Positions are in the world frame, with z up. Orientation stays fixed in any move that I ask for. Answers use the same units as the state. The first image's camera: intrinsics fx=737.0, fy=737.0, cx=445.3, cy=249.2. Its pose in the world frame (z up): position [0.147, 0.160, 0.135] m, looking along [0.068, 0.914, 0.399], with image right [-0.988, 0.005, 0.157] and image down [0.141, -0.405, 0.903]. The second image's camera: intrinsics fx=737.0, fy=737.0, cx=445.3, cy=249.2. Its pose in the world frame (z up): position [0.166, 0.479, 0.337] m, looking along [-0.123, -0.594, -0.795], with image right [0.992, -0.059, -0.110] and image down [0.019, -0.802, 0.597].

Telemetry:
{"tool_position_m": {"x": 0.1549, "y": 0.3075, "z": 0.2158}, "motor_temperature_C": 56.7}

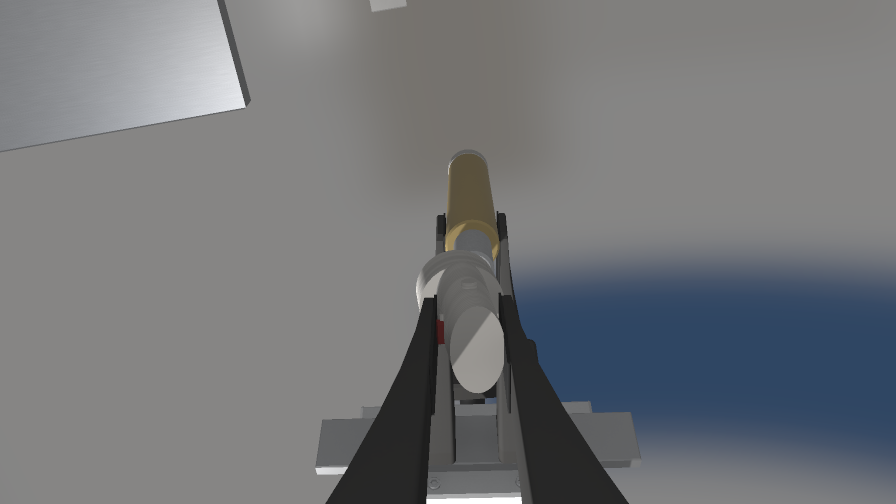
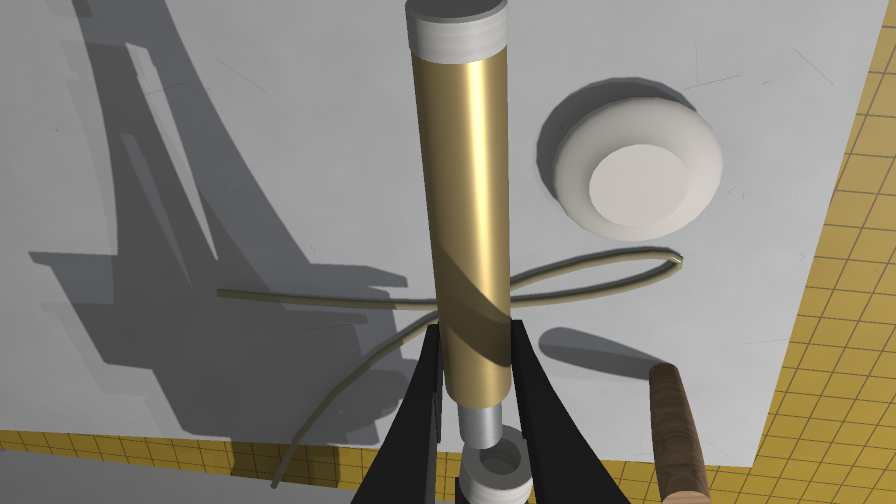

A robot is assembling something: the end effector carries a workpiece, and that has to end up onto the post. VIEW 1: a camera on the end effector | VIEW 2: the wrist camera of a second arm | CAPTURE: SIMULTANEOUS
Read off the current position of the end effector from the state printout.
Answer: {"x": 0.1549, "y": 0.3075, "z": 0.2158}
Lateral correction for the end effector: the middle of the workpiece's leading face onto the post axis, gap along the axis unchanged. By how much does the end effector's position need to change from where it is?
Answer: {"x": -0.0045, "y": 0.0000, "z": 0.0004}
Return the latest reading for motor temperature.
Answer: 56.7 C
